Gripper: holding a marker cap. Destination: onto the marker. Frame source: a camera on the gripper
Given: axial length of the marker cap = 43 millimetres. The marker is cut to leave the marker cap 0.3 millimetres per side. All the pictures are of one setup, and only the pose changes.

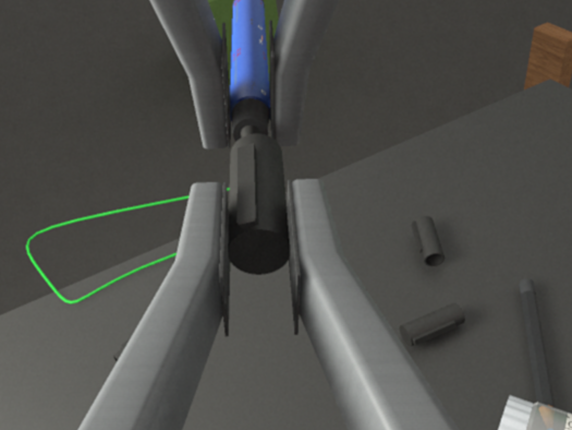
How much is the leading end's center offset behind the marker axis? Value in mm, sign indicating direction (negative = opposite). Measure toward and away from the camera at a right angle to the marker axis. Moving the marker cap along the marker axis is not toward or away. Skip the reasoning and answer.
-0.6
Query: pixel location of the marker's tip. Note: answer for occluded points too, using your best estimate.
(250, 146)

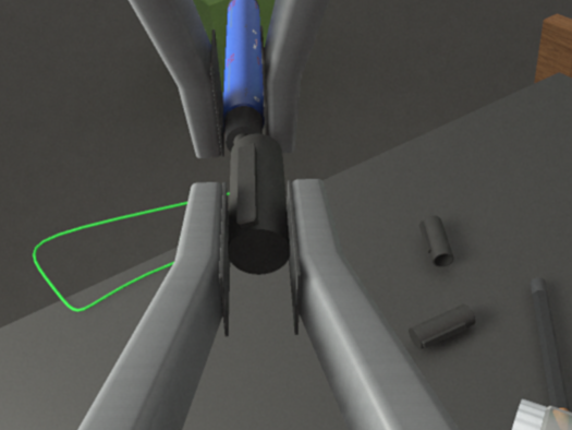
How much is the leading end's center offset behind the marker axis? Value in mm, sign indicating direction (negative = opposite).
-0.2
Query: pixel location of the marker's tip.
(243, 156)

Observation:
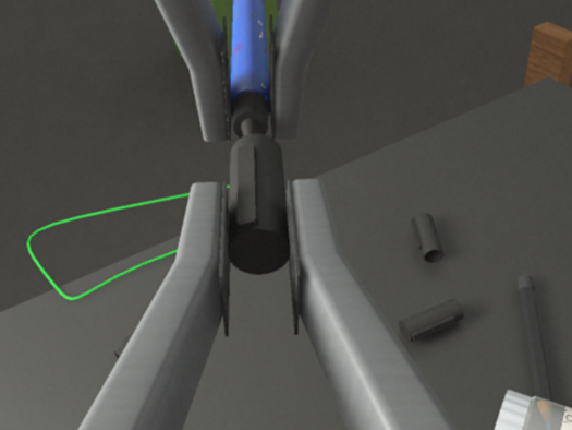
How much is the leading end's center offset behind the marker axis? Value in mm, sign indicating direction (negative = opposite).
-0.2
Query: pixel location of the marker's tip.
(251, 139)

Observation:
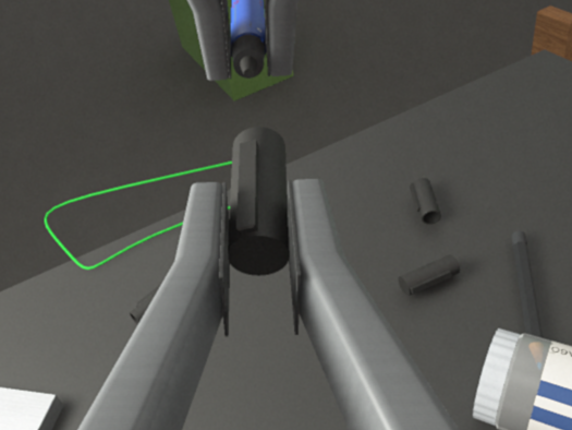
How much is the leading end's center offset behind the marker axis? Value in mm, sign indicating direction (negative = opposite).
0.6
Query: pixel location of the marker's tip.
(248, 73)

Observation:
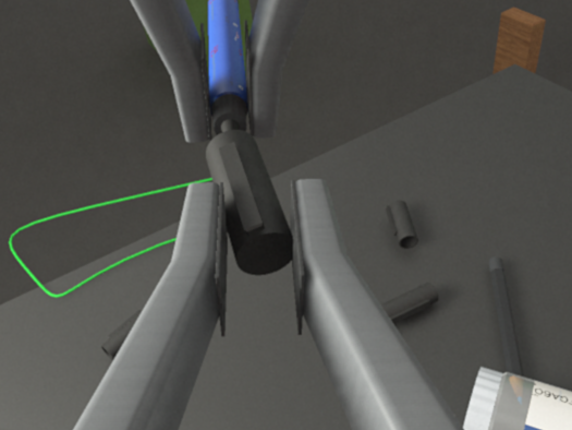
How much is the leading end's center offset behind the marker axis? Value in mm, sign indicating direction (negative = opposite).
-8.3
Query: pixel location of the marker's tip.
(231, 139)

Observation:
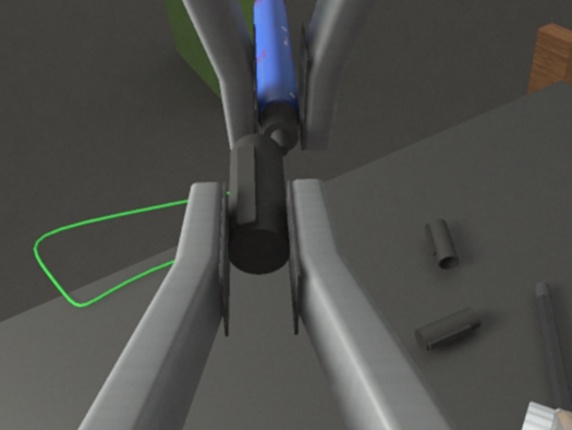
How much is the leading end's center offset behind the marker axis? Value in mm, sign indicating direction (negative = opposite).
0.0
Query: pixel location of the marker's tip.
(281, 151)

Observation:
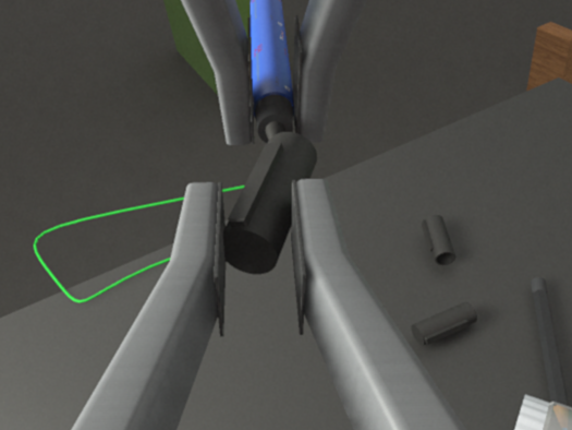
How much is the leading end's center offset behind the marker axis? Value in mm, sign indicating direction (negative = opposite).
-0.1
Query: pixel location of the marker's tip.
(276, 143)

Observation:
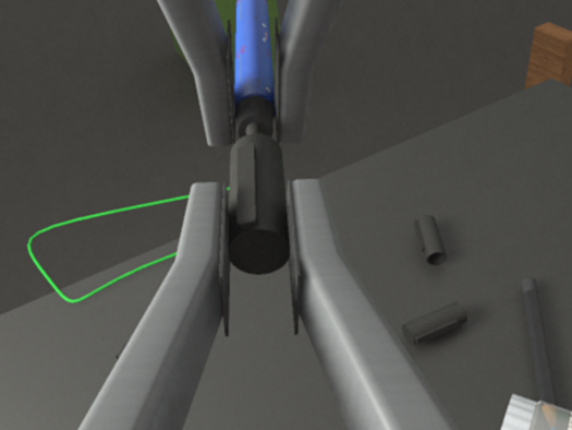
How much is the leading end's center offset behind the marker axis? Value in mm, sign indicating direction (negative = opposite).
0.0
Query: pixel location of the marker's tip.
(256, 144)
